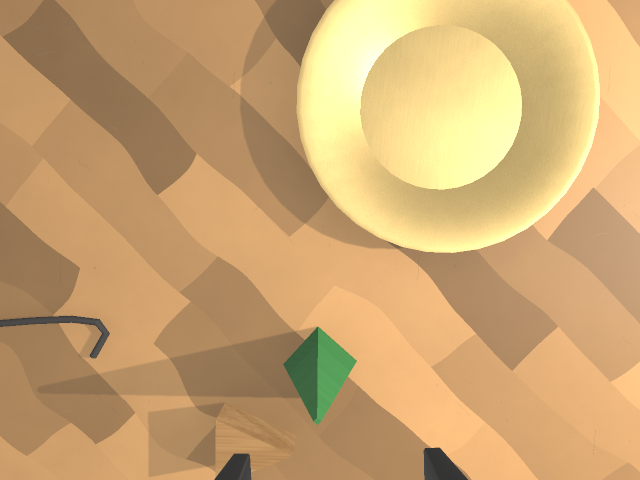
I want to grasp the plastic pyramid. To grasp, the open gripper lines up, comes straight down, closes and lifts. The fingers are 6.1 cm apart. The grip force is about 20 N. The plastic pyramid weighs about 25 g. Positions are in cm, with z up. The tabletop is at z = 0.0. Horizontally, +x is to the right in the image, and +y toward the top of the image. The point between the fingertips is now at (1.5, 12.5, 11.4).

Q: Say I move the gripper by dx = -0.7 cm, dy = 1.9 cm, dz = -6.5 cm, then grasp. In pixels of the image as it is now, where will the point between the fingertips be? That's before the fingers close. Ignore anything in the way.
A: (320, 351)

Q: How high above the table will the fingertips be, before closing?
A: 5.0 cm

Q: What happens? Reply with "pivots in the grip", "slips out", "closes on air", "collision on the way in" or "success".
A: closes on air
